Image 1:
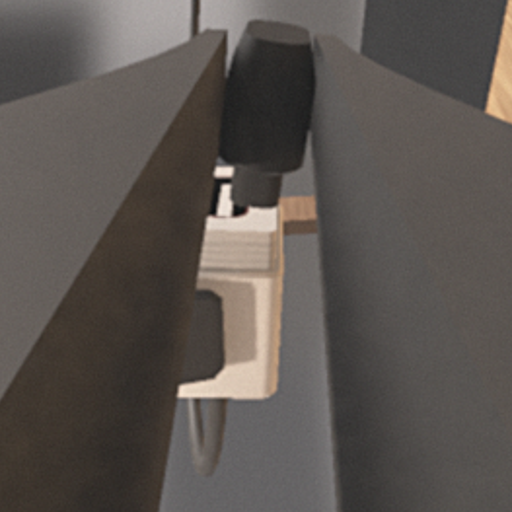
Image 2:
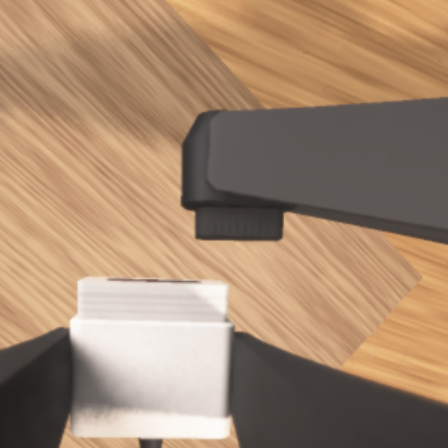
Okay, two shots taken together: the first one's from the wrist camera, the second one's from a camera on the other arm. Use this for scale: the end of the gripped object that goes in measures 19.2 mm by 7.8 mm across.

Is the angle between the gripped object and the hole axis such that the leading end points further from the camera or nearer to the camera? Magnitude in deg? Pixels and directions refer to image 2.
6 degrees nearer

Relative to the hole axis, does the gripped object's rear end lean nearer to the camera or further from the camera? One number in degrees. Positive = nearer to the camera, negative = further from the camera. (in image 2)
-6

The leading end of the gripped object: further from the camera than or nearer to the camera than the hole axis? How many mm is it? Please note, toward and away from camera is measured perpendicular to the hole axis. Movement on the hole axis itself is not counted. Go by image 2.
7 mm further

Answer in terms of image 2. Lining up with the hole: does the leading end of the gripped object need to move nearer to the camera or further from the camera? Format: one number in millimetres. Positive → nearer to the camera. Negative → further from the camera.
+7

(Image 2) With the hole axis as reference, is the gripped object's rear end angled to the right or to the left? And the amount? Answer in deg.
1 degree left

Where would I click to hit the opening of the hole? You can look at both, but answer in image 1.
(226, 195)

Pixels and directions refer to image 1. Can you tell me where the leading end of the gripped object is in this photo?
(255, 186)

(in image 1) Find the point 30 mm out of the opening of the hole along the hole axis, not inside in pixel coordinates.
(232, 39)

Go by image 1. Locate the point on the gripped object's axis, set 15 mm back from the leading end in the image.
(268, 98)

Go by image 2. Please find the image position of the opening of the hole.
(154, 280)

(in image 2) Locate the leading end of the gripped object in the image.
(238, 239)

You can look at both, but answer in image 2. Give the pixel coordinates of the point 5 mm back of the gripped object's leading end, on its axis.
(239, 216)

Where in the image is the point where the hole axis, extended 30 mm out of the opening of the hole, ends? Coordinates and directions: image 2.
(157, 133)

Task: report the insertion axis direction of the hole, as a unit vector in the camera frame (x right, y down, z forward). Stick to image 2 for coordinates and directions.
[-0.03, 0.98, 0.18]

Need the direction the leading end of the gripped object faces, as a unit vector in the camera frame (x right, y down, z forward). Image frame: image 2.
[-0.01, 1.00, 0.08]

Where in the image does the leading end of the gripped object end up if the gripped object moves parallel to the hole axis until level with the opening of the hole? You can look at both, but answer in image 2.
(236, 281)

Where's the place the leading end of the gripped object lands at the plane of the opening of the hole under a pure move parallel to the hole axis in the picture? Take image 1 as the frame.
(252, 239)
